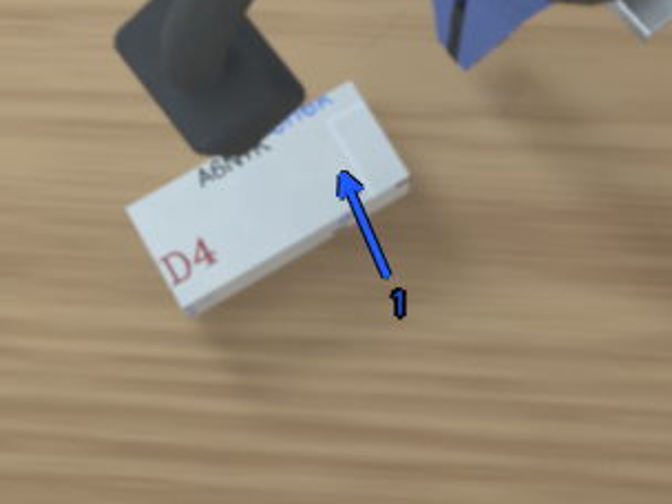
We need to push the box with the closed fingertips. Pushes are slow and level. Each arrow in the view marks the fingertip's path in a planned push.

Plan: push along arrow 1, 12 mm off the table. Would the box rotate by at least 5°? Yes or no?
Yes
